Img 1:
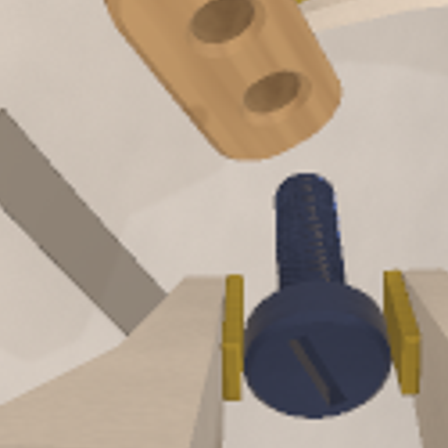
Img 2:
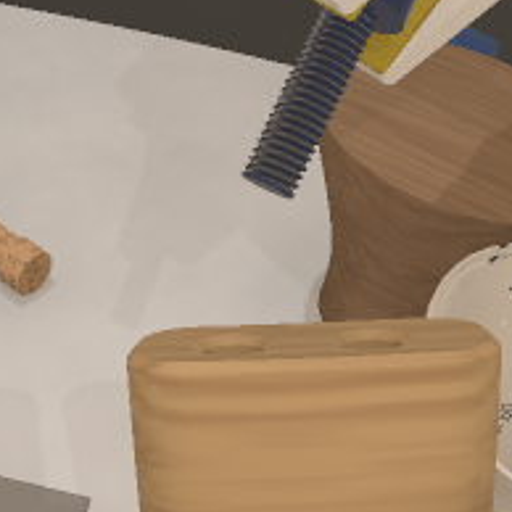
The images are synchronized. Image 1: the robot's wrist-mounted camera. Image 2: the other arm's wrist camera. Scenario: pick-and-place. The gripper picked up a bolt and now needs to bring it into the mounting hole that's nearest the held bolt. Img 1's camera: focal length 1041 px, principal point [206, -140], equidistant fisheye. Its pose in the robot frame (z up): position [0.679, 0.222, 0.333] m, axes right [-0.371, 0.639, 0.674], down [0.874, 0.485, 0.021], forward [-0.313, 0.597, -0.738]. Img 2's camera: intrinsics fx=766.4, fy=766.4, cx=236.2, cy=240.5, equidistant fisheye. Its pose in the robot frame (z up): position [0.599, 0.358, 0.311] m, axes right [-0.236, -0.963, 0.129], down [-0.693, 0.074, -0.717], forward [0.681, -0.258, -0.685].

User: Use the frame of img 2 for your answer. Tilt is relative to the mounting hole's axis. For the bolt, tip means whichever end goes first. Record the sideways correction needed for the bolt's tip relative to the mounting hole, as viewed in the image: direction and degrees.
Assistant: Right, 28°

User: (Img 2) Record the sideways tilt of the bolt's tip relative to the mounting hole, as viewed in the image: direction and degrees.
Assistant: Left, 28°

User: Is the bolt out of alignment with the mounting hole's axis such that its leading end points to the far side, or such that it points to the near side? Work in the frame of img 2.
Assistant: Near side

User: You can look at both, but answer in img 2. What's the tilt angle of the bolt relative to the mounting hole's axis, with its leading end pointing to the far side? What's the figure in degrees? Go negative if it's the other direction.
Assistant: -8
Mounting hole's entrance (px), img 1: [275, 98]
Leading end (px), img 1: [304, 197]
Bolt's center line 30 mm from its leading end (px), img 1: [316, 348]
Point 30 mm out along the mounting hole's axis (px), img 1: [356, 264]
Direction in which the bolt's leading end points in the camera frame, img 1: [0.04, -0.24, 0.97]
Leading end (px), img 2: [266, 187]
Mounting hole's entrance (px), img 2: [232, 344]
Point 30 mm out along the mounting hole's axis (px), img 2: [221, 117]
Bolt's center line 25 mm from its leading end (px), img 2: [344, 24]
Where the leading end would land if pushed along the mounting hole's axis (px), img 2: [272, 339]
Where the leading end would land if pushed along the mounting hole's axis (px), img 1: [251, 85]

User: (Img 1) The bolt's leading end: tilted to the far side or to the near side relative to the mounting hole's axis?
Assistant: Far side

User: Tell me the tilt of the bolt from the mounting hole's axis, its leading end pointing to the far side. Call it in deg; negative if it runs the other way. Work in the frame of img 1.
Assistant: 27

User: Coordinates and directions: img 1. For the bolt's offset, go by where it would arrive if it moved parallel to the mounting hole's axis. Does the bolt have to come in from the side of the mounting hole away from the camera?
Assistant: No

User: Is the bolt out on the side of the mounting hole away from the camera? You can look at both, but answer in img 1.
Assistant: No
